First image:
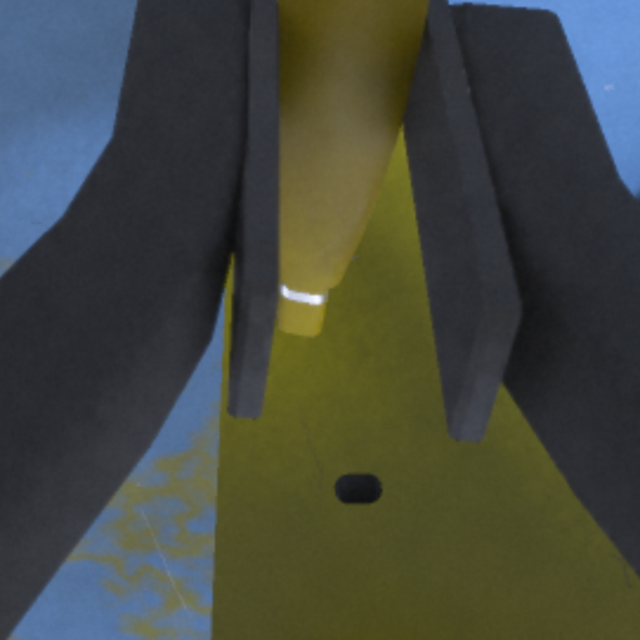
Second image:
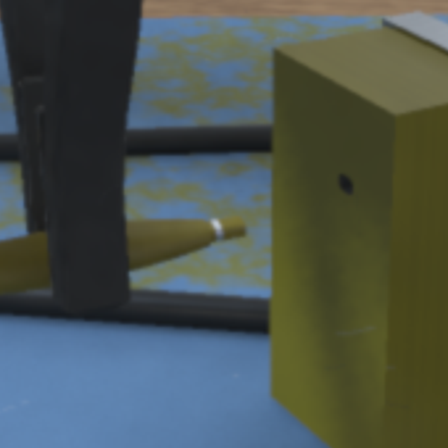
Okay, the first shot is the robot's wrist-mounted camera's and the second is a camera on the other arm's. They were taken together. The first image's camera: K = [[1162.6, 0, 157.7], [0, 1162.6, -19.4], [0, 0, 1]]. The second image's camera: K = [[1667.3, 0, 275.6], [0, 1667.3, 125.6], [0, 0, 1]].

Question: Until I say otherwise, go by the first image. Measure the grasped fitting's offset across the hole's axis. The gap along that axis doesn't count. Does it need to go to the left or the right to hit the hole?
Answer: right

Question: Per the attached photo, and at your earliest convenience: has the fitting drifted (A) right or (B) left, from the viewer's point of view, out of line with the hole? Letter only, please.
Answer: B

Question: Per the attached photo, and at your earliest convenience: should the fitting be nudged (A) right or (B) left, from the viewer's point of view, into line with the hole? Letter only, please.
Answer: A

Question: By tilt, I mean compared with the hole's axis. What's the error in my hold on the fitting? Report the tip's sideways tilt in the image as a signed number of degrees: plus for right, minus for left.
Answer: -13°

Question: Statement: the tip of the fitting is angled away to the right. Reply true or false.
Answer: false

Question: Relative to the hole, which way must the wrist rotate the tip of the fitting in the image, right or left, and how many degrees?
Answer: Right, 13 degrees

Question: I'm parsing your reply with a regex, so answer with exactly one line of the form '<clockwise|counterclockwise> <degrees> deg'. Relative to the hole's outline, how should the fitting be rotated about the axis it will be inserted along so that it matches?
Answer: counterclockwise 7 deg

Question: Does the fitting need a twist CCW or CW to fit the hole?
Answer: It needs a 7° twist CCW.

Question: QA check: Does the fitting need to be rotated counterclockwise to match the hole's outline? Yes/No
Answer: Yes

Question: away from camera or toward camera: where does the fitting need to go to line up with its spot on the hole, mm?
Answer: toward camera, 1.3 mm

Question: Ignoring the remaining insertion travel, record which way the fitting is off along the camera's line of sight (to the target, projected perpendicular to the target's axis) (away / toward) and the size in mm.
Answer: Away, 1.3 mm

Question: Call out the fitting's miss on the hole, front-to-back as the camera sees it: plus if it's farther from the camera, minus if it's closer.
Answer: +1.3 mm

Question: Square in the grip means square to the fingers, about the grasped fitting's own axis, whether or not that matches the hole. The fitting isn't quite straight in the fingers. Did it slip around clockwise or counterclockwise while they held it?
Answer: It slipped around clockwise, 7 degrees.
